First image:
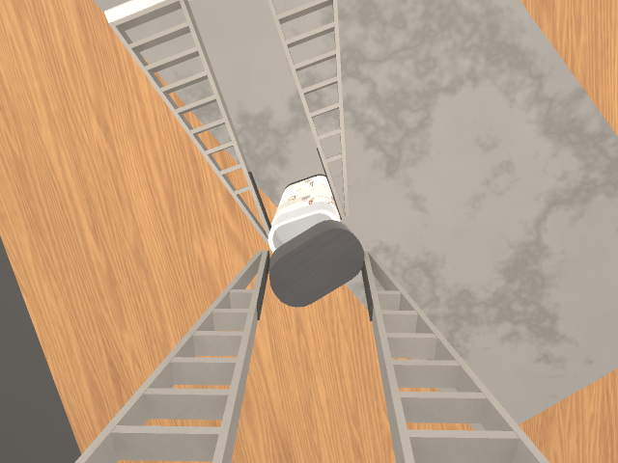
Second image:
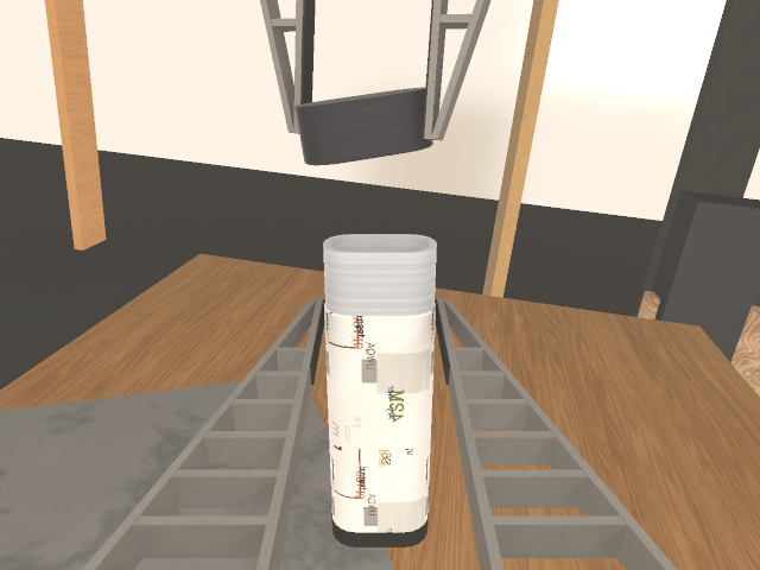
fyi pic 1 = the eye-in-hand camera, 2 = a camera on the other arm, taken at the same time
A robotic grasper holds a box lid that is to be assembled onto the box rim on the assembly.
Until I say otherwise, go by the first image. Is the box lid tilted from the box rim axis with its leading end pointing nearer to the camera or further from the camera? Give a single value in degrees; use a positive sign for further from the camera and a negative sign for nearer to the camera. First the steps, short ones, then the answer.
Leading end at (312, 256)
10 mm back along its center line: (315, 264)
If it were straight, that would be at (312, 265)
The difference has a component of 1.1 px nearer to the camera
At about 2.57 px/mm, that's 1.1 / 2.57 = 0.4 mm
Its back end leans asin(0.4 / 10) = 2° that way, so its leading end points further from the camera
=> 2

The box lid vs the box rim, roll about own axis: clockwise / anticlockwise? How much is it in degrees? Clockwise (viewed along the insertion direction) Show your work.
Across its leading end, its midline runs from (273, 280) to (351, 232)
Matched to the box rim, that would run from (269, 272) to (355, 240)
So it's rolled about 11° anticlockwise
=> 11° anticlockwise

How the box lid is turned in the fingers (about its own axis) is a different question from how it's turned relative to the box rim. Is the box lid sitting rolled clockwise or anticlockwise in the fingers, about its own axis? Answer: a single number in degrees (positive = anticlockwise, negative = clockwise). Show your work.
Across its leading end, its midline runs from (273, 280) to (351, 232)
Square in the fingers, that would run from (266, 257) to (357, 255)
So it's rolled about 31° anticlockwise
=> 31

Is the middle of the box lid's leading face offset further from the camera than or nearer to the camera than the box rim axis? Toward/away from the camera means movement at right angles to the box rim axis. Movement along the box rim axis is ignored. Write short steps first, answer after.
The first image: leading end at (312, 256), box rim at (304, 235)
The second image: leading end at (368, 153), box rim at (380, 242)
Let g be the gap along the axis, d the offset away from the first image's camera, and s the offset to the right in the first image
s ≈ 3.8 mm
In the first image it looks 7.9 mm out along the axis: 0.27 g + 0.96 d - 0.03 s = 7.9
In the second image it looks 24.7 mm out along the axis: 0.95 g + 0.28 d + 0.12 s = 24.7
Solving: g = 25.1 mm, d = 1.3 mm
=> Further
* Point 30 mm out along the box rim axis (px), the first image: (302, 257)
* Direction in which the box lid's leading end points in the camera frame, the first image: [-0.11, -0.23, 0.97]
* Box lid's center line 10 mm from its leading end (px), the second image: (363, 115)
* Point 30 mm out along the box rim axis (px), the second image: (379, 136)
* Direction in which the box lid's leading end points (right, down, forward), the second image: [0.13, 0.92, 0.36]
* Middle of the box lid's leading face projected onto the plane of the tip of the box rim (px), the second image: (369, 240)
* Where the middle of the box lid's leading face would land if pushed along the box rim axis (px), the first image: (312, 238)
